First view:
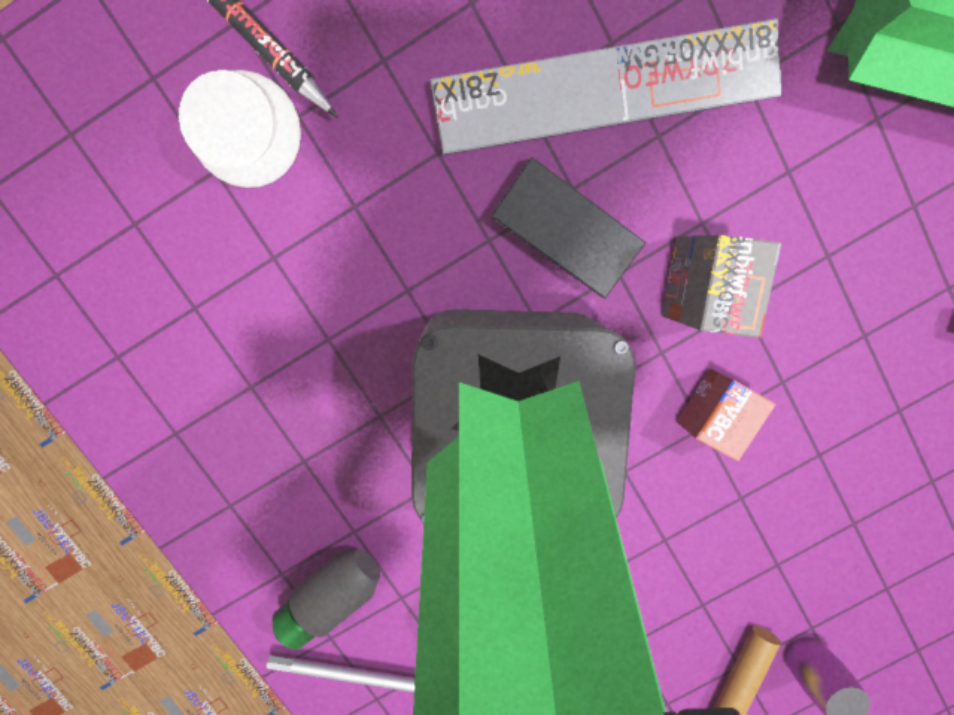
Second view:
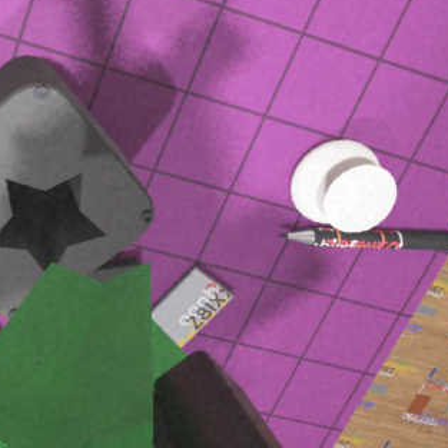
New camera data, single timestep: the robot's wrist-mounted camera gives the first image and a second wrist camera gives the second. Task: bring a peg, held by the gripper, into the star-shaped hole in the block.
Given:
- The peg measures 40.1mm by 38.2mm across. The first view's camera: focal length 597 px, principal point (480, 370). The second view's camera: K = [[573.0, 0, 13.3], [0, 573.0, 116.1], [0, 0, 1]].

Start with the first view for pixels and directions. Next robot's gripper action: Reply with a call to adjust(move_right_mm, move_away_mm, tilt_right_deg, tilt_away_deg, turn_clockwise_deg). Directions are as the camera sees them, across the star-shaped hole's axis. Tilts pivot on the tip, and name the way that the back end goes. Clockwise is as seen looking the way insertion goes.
adjust(2.6, 8.6, 7, -25, 2)
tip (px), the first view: (515, 441)
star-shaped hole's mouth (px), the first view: (516, 410)
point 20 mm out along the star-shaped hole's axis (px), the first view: (523, 429)
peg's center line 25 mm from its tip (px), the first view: (525, 533)
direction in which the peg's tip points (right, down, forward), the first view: [-0.03, -0.61, 0.79]
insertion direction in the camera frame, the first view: [-0.03, -0.21, 0.98]
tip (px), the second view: (105, 329)
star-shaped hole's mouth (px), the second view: (46, 223)
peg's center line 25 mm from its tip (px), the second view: (96, 369)
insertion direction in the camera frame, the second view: [-0.06, -0.31, 0.95]
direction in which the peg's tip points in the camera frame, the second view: [0.23, 0.03, 0.97]
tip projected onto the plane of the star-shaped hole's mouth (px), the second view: (71, 228)
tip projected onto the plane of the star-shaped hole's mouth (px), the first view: (501, 386)

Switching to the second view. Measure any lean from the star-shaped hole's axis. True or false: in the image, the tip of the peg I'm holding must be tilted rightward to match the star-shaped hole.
False

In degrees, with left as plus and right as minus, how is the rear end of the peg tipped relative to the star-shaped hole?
+11°
